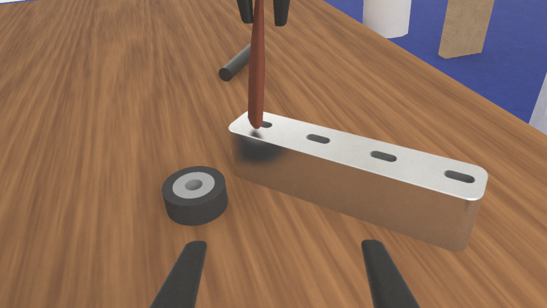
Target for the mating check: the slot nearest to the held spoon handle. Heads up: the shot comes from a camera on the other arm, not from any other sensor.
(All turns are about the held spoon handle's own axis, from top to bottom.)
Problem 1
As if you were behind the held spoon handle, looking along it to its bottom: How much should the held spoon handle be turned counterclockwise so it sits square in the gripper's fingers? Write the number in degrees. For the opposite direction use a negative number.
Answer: 31

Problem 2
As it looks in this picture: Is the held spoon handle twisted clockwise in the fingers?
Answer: Yes

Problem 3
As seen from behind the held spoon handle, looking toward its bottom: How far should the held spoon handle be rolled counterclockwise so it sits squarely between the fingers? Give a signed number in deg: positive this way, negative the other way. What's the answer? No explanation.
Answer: 31
